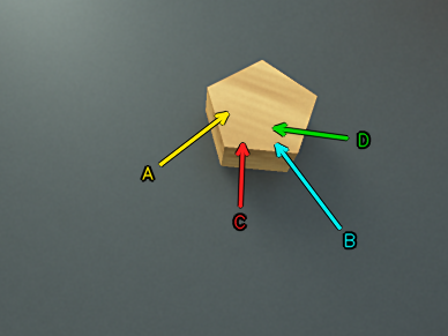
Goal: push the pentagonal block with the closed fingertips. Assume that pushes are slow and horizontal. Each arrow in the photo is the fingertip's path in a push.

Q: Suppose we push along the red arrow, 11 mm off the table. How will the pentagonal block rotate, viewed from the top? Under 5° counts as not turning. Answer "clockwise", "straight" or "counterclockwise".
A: clockwise
